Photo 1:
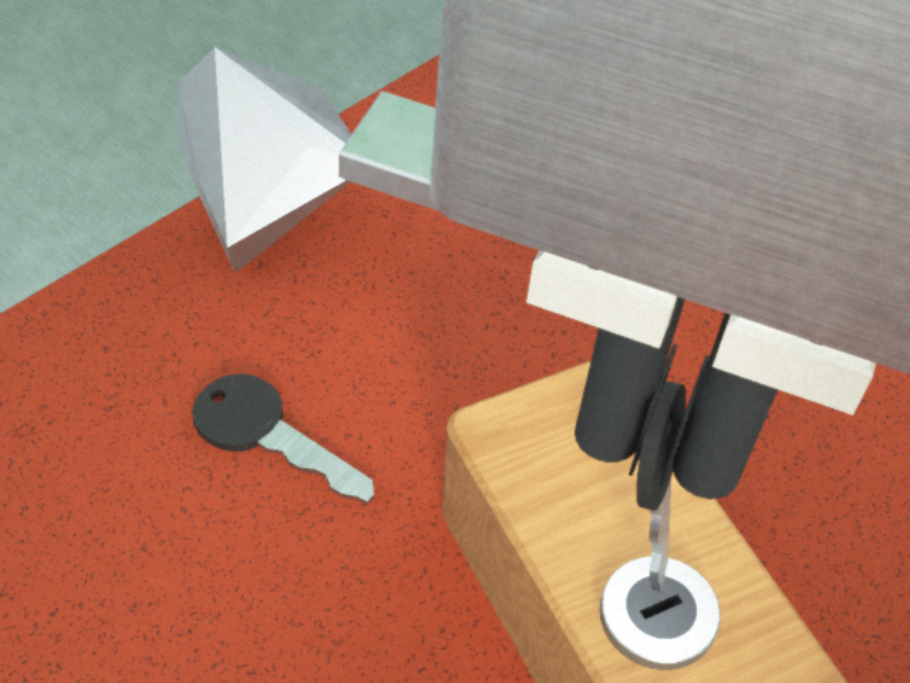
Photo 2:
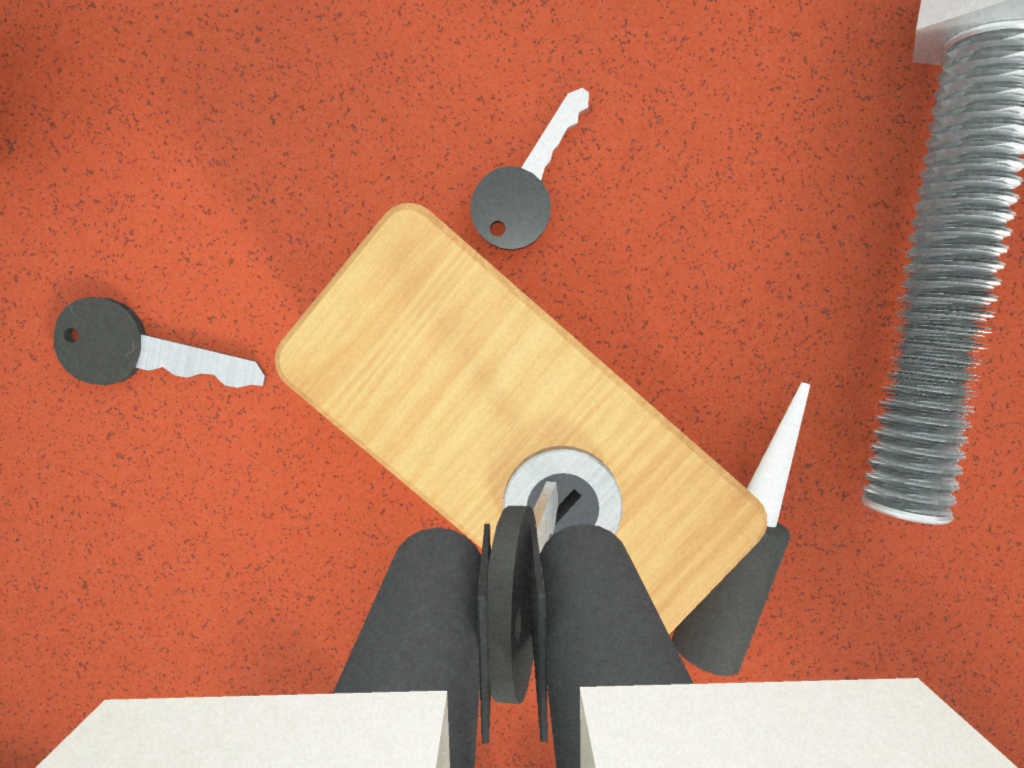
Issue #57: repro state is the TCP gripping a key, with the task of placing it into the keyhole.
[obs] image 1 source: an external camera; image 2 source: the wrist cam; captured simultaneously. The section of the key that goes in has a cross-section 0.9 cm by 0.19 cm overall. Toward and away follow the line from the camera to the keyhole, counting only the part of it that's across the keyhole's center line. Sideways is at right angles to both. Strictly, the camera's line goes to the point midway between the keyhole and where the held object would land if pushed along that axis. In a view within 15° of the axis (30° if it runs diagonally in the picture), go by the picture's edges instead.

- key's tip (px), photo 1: [657, 585]
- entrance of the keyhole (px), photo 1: [661, 606]
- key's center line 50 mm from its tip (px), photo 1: [662, 427]
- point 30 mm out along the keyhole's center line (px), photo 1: [686, 529]
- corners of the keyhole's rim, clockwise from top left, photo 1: [639, 611], [677, 594], [683, 602], [644, 619]
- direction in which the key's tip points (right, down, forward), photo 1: [0.09, 0.70, 0.71]
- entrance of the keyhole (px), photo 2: [562, 508]
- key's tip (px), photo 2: [553, 500]
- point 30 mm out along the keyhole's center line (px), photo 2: [574, 570]
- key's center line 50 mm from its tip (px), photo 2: [508, 617]
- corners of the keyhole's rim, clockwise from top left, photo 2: [573, 488], [582, 495], [551, 528], [543, 521]
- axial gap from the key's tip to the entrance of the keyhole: 3 mm
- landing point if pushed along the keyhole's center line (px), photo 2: [552, 495]
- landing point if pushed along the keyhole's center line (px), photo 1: [655, 592]

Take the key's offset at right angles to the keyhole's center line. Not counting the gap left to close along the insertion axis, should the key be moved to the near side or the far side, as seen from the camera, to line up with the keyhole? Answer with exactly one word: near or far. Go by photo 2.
far

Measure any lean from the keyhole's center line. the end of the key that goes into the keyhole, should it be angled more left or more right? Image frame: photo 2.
left

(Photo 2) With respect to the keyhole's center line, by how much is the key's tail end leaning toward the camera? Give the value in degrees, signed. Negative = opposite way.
3

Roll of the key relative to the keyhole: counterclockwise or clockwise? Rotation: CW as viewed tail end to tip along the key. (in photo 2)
counterclockwise

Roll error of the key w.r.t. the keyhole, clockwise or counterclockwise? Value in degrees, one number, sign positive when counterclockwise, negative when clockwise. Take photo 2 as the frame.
42

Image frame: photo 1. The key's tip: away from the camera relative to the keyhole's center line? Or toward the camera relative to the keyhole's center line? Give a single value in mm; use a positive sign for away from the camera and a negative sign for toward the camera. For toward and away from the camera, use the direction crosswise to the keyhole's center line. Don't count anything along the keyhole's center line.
3

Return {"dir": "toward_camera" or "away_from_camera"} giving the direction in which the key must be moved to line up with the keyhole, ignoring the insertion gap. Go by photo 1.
{"dir": "toward_camera"}
